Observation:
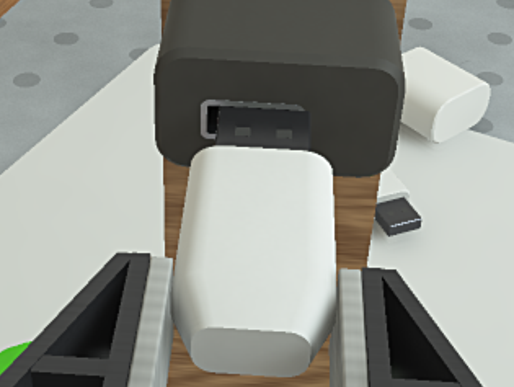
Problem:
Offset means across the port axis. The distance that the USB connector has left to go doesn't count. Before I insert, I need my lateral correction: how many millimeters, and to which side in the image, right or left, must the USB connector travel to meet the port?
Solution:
2 mm, left
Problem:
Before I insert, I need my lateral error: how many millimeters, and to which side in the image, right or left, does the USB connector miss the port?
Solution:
2 mm, right
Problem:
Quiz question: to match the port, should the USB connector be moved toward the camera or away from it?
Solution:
Away from it
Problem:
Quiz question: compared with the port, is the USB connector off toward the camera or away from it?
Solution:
Toward it
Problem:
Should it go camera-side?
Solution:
No.
